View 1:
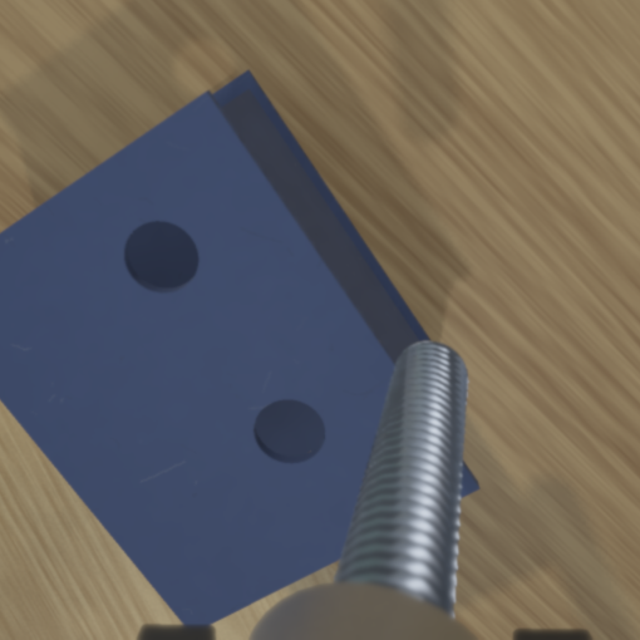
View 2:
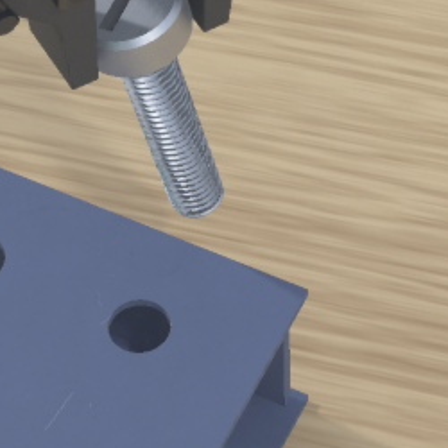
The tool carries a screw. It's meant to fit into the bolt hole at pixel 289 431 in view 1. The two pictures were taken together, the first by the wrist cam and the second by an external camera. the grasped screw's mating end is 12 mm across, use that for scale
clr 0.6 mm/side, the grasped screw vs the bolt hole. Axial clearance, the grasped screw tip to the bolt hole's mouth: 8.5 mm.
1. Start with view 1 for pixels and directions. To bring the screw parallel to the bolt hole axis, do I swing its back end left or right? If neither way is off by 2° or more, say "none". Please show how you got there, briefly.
Tip at [431, 372]
50 mm back along its center line: [391, 606]
If it were straight, that would be at [479, 632]
The difference has a component of 89.1 px left
At about 10.61 px/mm, that's 89.1 / 10.61 = 8.4 mm
Its back end leans asin(8.4 / 50) = 10° that way, so its tip points right
Answer: right
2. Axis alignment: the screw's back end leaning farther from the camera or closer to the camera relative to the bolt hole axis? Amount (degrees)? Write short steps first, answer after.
If it were straight, the screw would be seen about 29° from end-on
It's seen about 26° from end-on
Its back end leans 29 - 26 = 3° closer to the camera, so its tip points farther from the camera
Answer: 3° closer
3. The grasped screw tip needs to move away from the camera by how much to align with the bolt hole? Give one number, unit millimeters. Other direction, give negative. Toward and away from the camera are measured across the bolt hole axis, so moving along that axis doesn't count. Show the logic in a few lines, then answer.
View 1: tip at [431, 372], bolt hole at [289, 431]
View 2: tip at [197, 195], bolt hole at [139, 326]
Let g be the gap along the axis, d the offset away from view 1's camera, and s the offset to the right in view 1
s ≈ 24.2 mm
In view 1 it looks -13.0 mm out along the axis: 0.55 g + 0.82 d - 0.13 s = -13.0
In view 2 it looks 26.3 mm out along the axis: 0.54 g - 0.77 d + 0.34 s = 26.3
Solving: g = 8.3 mm, d = -17.6 mm
Answer: 17.6
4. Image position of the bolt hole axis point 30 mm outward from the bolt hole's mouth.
[268, 552]
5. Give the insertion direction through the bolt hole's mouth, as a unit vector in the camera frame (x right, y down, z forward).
[0.07, -0.25, 0.97]
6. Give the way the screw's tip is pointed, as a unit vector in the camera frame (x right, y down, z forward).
[0.24, -0.21, 0.95]
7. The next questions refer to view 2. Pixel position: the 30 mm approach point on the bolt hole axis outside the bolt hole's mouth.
[131, 244]
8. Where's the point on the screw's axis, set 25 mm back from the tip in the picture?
[172, 130]
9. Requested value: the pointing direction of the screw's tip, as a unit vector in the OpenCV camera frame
[0.24, 0.57, 0.79]
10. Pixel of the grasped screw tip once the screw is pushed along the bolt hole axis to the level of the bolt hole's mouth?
[198, 218]
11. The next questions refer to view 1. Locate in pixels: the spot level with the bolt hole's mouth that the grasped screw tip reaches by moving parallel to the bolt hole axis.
[427, 348]
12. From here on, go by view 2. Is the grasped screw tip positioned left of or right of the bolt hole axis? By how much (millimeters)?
14.3 mm right
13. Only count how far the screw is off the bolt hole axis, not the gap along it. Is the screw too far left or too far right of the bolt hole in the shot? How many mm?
Right, 14.3 mm
